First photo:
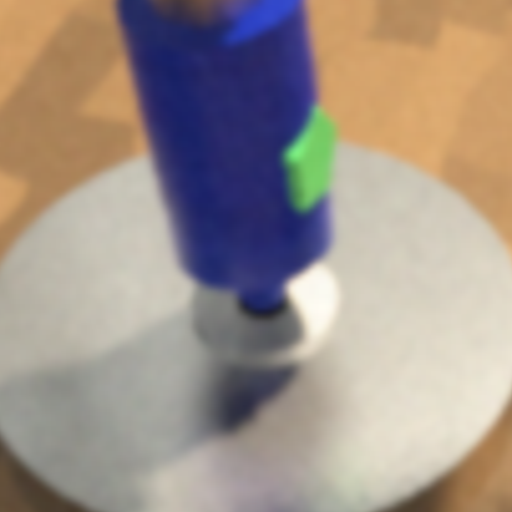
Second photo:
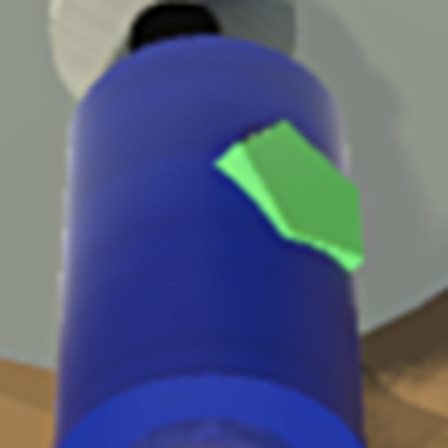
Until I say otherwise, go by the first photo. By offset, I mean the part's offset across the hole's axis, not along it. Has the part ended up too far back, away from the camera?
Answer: No

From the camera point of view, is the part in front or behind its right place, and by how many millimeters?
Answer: In front, 2 mm

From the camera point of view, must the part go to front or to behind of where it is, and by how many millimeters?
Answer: To behind, 2 mm

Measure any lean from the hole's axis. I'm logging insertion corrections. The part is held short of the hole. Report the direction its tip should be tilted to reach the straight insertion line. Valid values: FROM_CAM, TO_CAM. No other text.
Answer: FROM_CAM

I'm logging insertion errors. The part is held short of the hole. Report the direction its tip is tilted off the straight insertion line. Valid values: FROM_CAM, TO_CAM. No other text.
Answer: TO_CAM

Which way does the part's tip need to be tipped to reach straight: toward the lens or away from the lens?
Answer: Away from the lens, by 3°.

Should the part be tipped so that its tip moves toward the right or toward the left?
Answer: Its tip should move toward the left.
